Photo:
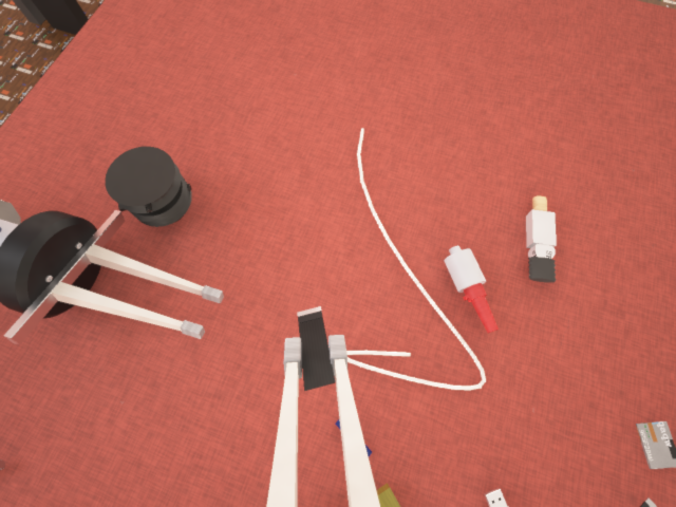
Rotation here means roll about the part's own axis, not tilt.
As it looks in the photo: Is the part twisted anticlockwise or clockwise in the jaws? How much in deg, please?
11 deg anticlockwise
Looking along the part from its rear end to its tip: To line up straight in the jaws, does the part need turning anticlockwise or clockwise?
Clockwise
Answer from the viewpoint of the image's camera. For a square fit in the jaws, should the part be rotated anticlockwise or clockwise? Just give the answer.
Clockwise
